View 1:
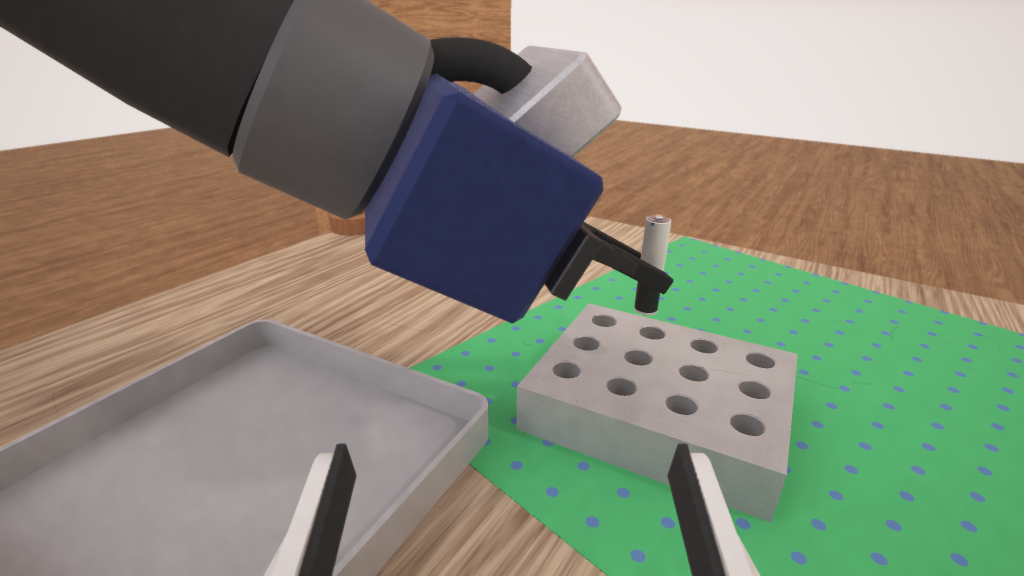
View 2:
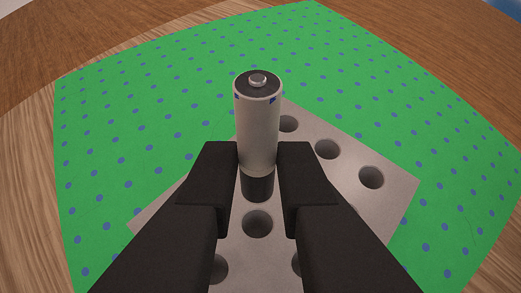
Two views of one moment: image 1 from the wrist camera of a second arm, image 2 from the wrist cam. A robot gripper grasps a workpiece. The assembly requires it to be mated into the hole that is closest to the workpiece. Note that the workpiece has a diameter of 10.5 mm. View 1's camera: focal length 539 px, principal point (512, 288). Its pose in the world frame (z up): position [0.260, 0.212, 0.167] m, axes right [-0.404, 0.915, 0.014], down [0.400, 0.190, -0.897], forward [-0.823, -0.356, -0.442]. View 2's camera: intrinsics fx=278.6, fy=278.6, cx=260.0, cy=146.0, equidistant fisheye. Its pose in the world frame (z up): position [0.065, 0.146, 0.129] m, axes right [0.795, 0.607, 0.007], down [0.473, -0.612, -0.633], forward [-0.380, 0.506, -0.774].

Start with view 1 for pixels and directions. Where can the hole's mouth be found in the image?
(638, 356)
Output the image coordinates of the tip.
(645, 310)
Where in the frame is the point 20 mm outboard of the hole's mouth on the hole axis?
(643, 320)
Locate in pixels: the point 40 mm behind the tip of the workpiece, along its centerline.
(657, 227)
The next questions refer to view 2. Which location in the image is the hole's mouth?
(257, 223)
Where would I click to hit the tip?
(257, 191)
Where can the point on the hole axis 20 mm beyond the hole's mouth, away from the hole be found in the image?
(257, 200)
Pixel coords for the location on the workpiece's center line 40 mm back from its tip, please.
(257, 97)
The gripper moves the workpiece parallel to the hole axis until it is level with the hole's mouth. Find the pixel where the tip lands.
(257, 222)
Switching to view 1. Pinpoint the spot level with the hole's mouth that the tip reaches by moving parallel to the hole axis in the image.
(639, 356)
